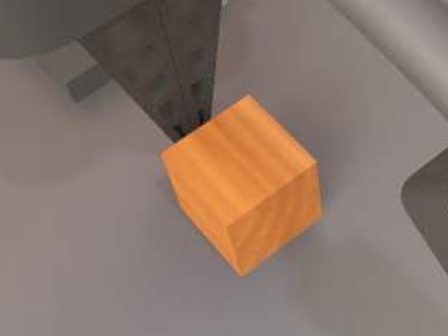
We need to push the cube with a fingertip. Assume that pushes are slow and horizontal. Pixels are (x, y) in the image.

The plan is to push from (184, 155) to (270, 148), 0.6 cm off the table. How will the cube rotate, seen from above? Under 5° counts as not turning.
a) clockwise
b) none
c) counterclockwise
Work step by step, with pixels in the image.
In the image, it goes mostly right.
The center of mass is at (245, 186). Projected to the push's height, it's at (249, 203).
The push's line passes above the center of mass.
Pushing right, above the center of mass, turns it clockwise.
Answer: a
